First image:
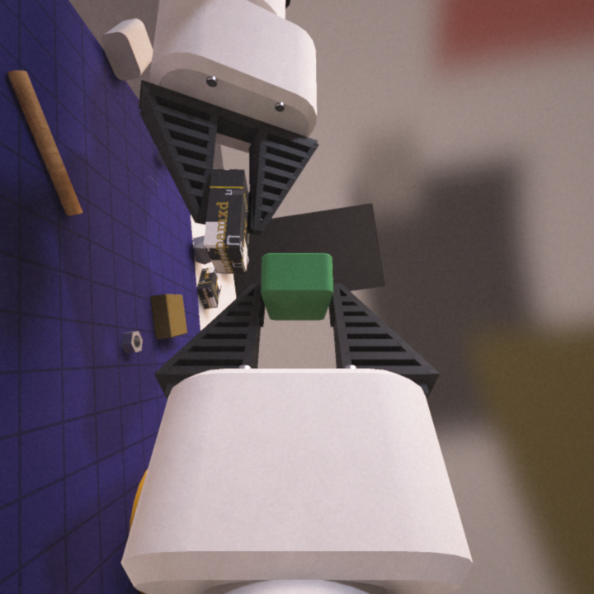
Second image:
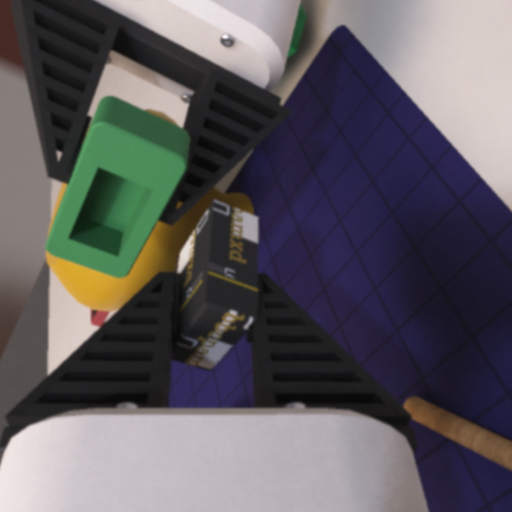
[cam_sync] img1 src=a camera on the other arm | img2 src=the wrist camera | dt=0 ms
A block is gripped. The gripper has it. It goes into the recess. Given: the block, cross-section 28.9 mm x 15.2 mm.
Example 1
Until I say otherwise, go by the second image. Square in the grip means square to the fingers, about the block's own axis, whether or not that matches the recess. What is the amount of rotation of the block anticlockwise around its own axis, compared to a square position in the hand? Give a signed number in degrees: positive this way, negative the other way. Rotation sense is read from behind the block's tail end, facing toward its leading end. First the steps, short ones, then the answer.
Across its leading end, its midline runs from (197, 229) to (234, 243)
Square in the fingers, that would run from (195, 235) to (236, 237)
So it's rolled about 25° clockwise
Final answer: -25

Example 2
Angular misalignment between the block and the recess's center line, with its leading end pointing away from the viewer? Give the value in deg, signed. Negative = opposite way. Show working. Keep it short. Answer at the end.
Leading end at (216, 236)
30 mm back along its center line: (210, 308)
If it were straight, that would be at (214, 304)
The difference has a component of 4.9 px away from the viewer
At about 2.37 px/mm, that's 4.9 / 2.37 = 2.1 mm
Its tail end leans asin(2.1 / 30) = 4° that way, so its leading end points toward the viewer
Final answer: -4

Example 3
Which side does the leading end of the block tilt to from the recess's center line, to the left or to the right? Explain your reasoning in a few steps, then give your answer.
Leading end at (216, 236)
30 mm back along its center line: (210, 308)
If it were straight, that would be at (214, 304)
The difference has a component of 3.0 px to the left
At about 3.44 px/mm, that's 3.0 / 3.44 = 0.9 mm
Its tail end leans asin(0.9 / 30) = 2° that way, so its leading end points to the right
Final answer: right
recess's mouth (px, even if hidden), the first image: (297, 277)
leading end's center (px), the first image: (226, 261)
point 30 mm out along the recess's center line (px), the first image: (297, 222)
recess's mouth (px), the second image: (109, 215)
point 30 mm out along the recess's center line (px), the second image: (94, 281)
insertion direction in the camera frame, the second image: [-0.01, -0.73, 0.68]
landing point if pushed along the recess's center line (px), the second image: (216, 229)
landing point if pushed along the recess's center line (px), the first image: (226, 269)

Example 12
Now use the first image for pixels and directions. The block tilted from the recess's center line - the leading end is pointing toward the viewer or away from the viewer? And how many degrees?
toward, 4°

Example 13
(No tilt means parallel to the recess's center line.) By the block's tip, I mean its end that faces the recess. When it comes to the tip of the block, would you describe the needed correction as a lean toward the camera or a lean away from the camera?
Away
